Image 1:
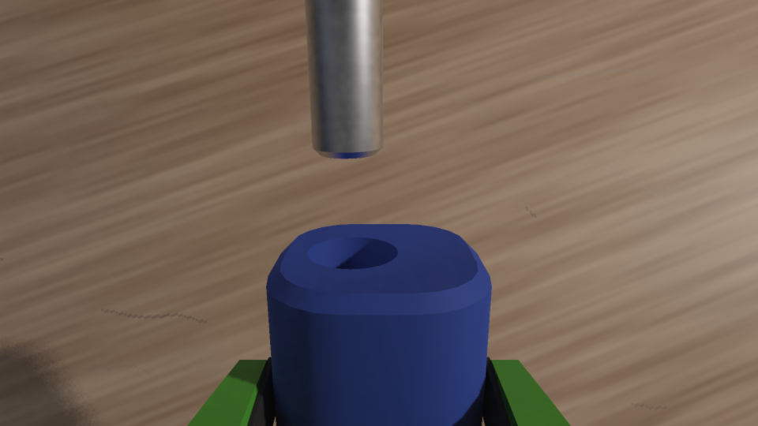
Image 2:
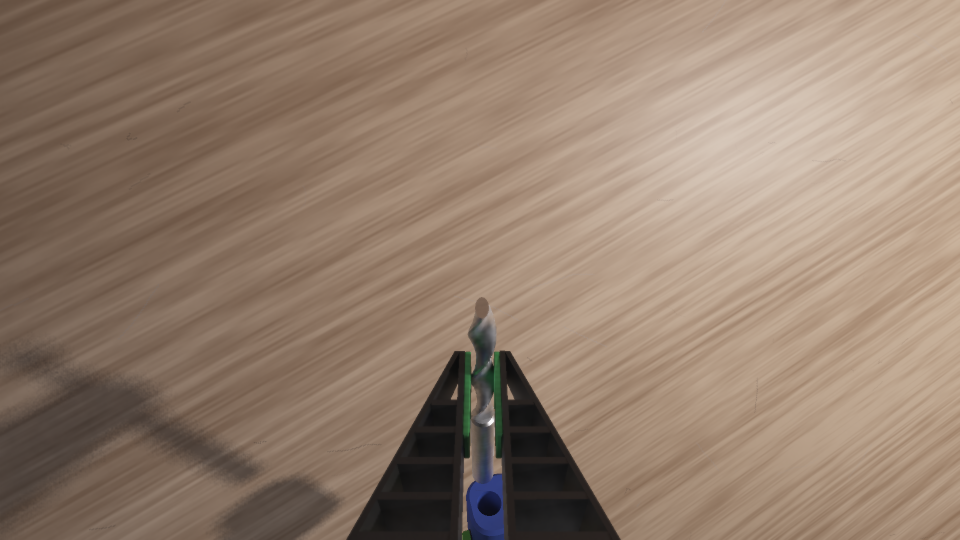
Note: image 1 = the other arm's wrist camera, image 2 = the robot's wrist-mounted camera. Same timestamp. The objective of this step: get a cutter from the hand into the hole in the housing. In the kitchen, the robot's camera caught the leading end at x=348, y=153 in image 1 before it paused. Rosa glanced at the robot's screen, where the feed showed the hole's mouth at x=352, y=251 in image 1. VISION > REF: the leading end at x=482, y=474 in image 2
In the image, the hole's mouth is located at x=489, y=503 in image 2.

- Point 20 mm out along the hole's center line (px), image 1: x=350, y=68
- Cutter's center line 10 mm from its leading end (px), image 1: x=345, y=68
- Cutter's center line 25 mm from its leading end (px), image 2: x=482, y=442
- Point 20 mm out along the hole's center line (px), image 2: x=489, y=478
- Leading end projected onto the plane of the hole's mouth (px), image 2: x=482, y=486
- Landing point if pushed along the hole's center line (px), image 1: x=349, y=231
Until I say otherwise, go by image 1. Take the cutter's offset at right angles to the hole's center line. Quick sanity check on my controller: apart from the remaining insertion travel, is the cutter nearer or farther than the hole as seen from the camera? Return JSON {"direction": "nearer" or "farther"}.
{"direction": "farther"}
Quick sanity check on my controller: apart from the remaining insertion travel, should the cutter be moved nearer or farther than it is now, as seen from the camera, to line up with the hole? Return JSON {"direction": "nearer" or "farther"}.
{"direction": "nearer"}
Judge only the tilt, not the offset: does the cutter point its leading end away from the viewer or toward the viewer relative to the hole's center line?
Away
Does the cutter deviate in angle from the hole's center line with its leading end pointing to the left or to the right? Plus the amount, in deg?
1° right
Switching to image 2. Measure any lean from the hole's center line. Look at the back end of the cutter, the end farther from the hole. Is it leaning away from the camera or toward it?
Toward it
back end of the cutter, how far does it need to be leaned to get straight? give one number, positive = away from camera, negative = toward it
+2°
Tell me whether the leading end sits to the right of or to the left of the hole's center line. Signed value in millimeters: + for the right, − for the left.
-3
